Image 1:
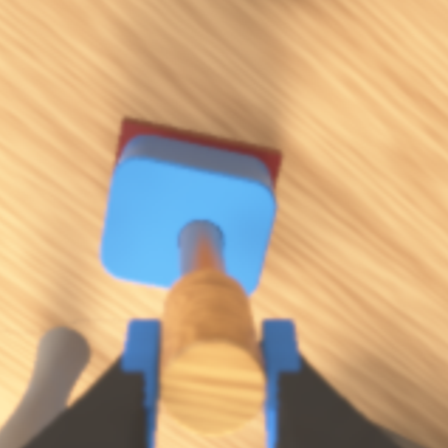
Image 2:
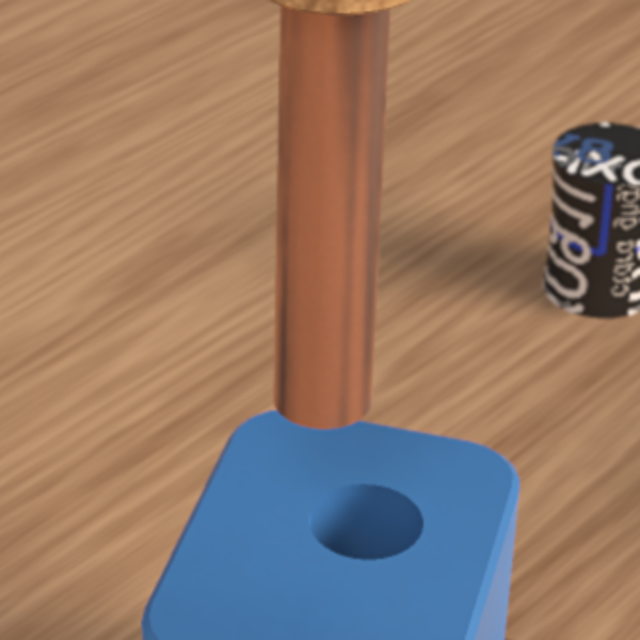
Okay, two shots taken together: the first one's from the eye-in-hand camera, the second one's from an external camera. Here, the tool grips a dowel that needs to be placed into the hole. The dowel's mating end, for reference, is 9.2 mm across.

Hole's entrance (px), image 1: (201, 242)
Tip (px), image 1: (200, 241)
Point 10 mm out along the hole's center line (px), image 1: (200, 255)
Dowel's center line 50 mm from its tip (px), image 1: (208, 327)
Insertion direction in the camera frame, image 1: [0.00, -0.41, 0.91]
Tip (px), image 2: (322, 399)
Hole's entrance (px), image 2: (366, 521)
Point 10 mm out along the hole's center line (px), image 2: (369, 440)
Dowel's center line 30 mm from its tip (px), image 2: (331, 111)
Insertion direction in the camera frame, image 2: [-0.02, 0.82, 0.57]
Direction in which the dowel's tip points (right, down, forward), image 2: [-0.03, 0.84, 0.54]
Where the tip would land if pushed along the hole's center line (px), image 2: (319, 518)
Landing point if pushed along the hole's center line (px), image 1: (201, 223)

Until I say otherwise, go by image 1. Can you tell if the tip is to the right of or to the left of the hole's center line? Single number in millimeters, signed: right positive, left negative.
-0.2

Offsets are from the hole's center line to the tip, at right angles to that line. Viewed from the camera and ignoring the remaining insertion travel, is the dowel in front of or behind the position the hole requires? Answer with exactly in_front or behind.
in_front

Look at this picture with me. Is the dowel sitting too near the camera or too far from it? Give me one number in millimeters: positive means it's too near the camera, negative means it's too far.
+4.5 mm

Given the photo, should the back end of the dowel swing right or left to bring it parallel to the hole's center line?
Left
